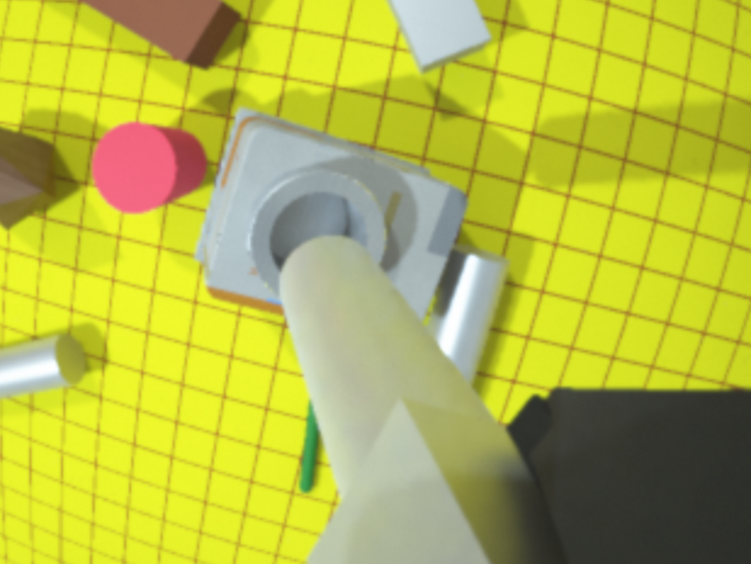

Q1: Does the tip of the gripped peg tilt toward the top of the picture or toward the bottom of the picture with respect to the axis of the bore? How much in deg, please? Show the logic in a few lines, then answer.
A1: Tip at (329, 283)
50 mm back along its center line: (382, 388)
If it were straight, that would be at (391, 380)
The difference has a component of 7.5 px toward the bottom of the picture
At about 5.0 px/mm, that's 7.5 / 5.0 = 1.5 mm
Its tail end leans asin(1.5 / 50) = 2° that way, so its tip points toward the top of the picture
Answer: up, 2 degrees
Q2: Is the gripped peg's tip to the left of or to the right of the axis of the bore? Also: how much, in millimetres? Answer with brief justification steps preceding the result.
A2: Tip at (329, 283), bore at (319, 241)
Gap along the axis ≈ 37.5 mm
Pushed straight in, it lands at (302, 242)
Its miss has a component of 17.0 px to the left
Scale that way ≈ 3.22 px/mm
Offset = 17.0 / 3.22 = 5.3 mm
Answer: left, 5.3 mm
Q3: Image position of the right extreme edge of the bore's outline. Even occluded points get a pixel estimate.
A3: (367, 238)
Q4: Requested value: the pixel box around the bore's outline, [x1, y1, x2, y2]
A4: [269, 192, 367, 287]
